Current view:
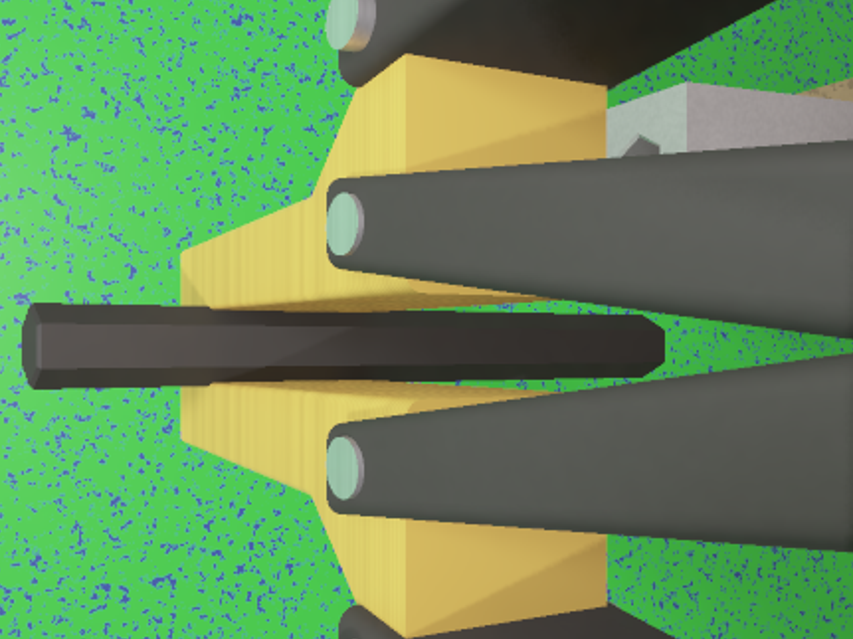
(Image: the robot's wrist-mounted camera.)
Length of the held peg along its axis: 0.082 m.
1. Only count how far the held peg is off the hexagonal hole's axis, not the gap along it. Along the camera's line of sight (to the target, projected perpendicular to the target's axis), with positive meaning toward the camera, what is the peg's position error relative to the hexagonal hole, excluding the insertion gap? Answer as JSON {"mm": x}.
{"mm": 14.5}
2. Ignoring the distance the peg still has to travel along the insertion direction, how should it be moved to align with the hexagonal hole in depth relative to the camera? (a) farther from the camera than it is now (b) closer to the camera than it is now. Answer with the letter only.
a
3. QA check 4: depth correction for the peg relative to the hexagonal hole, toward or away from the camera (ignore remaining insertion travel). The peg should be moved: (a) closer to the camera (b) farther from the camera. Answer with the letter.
b
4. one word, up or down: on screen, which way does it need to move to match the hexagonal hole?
up
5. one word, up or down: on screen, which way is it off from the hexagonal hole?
down
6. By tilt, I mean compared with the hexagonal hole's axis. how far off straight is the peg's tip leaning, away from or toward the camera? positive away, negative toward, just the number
+6°
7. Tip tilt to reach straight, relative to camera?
6° toward the camera.
